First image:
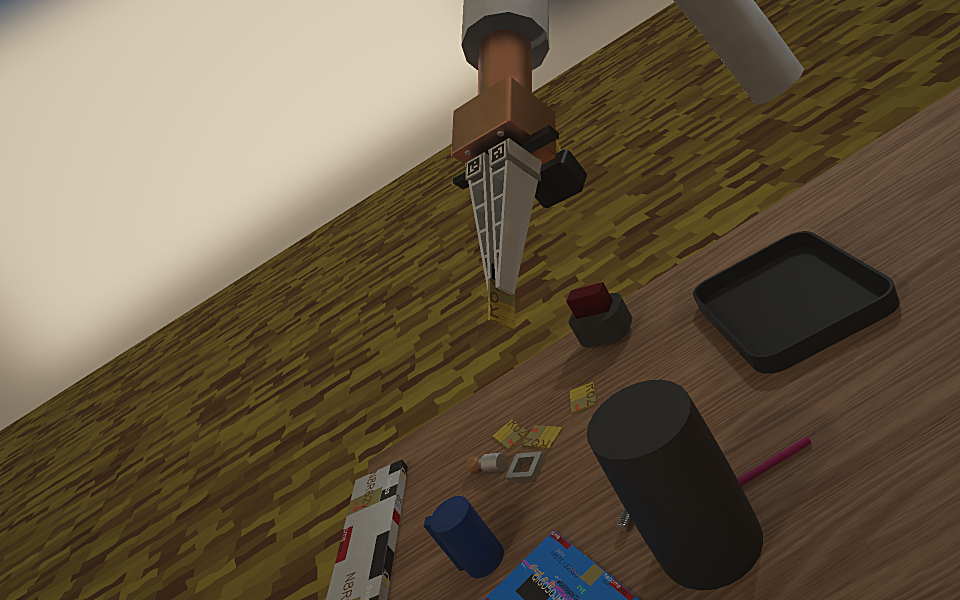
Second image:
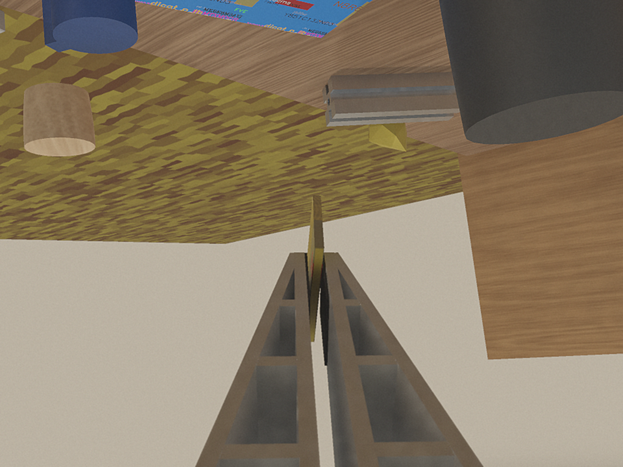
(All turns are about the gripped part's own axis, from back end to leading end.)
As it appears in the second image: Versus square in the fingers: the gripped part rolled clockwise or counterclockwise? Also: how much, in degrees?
clockwise, 4.2 degrees
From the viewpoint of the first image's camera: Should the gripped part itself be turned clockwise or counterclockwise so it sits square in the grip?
clockwise
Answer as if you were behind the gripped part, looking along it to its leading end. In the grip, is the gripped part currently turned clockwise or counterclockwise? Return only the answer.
clockwise
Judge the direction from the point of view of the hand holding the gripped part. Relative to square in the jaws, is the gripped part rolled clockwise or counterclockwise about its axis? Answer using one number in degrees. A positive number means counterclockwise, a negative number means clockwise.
-4.2
